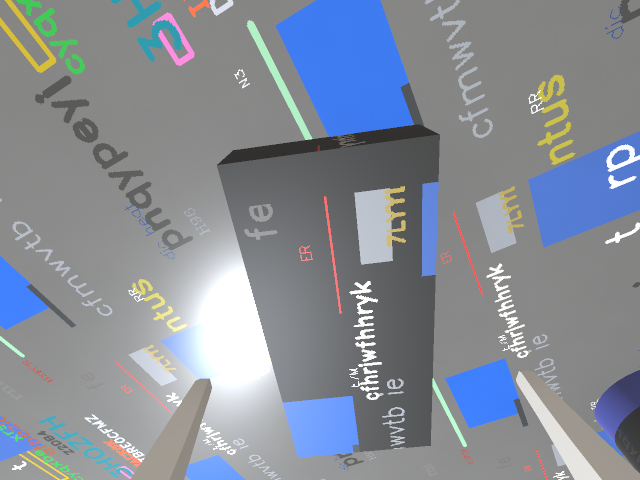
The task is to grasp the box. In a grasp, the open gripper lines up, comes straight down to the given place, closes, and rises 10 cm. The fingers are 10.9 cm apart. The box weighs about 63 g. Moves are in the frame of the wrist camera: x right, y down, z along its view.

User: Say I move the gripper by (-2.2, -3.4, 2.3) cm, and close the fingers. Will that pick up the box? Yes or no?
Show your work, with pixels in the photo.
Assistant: Open fingertips: (176, 279) and (432, 272)
Their height above the table: 0.8 cm
Way in: clear.
The fingers overlap it by 1.5 cm from their tips.
Width at the pads: 7.1 cm
Once gripped, the pads press on it about 10° from head-on.
Weight: about 63 g
Center of mass: (347, 321), 2.3 cm horizontally from the middle of where it's gripped
The pads can hold that.
Answer: Yes

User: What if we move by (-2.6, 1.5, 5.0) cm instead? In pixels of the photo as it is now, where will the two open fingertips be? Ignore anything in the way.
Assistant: (193, 369) and (407, 364)

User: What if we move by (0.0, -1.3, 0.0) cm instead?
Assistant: (210, 347) and (517, 339)

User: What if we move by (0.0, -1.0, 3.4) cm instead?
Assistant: (235, 329) and (473, 323)

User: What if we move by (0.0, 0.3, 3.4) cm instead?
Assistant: (235, 356) and (473, 350)

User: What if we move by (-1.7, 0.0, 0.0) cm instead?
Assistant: (163, 382) and (470, 375)

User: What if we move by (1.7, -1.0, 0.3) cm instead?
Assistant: (260, 352) and (560, 345)
